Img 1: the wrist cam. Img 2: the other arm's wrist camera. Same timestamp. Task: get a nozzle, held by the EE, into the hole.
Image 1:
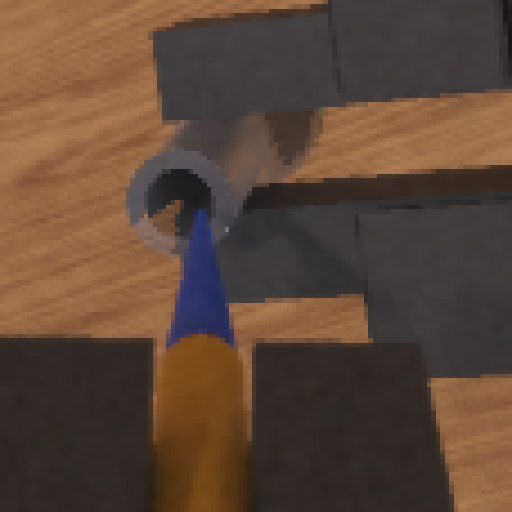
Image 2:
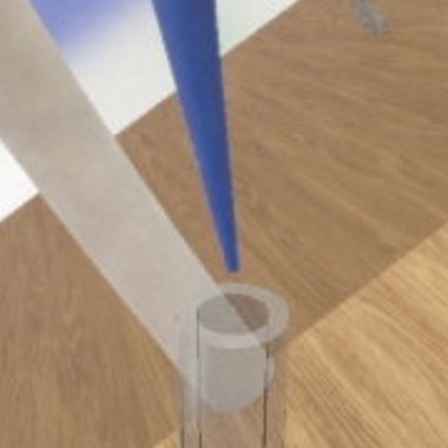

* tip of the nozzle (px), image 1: (201, 215)
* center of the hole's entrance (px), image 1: (179, 203)
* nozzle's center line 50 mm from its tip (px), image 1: (201, 424)
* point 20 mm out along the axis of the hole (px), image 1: (150, 241)
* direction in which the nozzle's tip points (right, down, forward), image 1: [0.00, -0.17, 0.99]
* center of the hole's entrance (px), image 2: (232, 313)
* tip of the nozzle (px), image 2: (233, 268)
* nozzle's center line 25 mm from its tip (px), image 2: (193, 50)
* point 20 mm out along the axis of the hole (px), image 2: (233, 152)
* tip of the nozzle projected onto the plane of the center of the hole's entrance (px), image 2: (232, 333)
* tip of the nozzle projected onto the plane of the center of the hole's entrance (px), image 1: (211, 201)
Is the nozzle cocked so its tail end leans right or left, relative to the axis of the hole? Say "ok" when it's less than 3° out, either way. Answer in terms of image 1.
right
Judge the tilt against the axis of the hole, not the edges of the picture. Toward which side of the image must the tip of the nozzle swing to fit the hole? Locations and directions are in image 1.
Right
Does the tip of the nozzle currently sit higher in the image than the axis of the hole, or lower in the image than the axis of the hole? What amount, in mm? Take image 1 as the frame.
higher, 0.4 mm
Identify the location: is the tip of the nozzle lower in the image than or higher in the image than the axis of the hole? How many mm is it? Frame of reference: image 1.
higher, 0.4 mm
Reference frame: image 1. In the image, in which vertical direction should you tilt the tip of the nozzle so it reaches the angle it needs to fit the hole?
Down
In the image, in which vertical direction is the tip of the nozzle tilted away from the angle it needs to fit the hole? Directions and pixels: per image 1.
Up
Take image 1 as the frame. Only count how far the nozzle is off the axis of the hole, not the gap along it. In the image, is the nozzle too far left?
No
